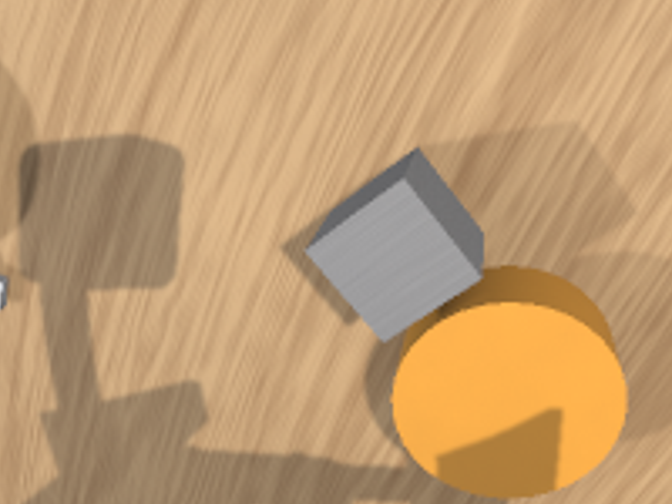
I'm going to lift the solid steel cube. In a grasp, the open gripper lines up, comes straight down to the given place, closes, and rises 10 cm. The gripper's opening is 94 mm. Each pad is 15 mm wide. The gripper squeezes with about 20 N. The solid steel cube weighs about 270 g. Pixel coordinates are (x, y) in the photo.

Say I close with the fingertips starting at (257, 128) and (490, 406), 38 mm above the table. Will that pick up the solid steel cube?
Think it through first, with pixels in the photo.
Way in: clear.
Between the pads: nothing. They close 5 mm short of it.
Answer: No.
